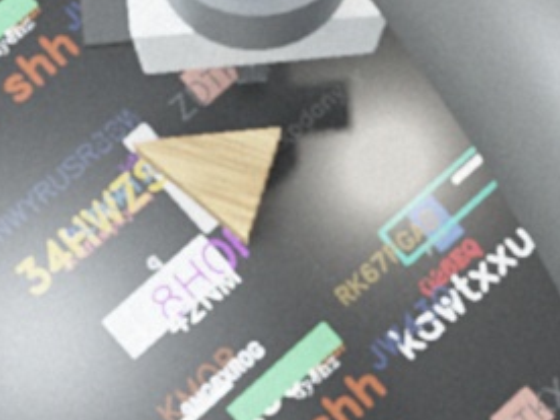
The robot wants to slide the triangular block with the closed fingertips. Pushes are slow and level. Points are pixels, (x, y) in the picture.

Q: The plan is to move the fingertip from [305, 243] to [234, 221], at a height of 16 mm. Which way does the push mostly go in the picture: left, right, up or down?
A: left

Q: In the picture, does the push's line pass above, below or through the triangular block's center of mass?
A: Below it

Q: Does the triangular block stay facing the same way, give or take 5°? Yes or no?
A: No
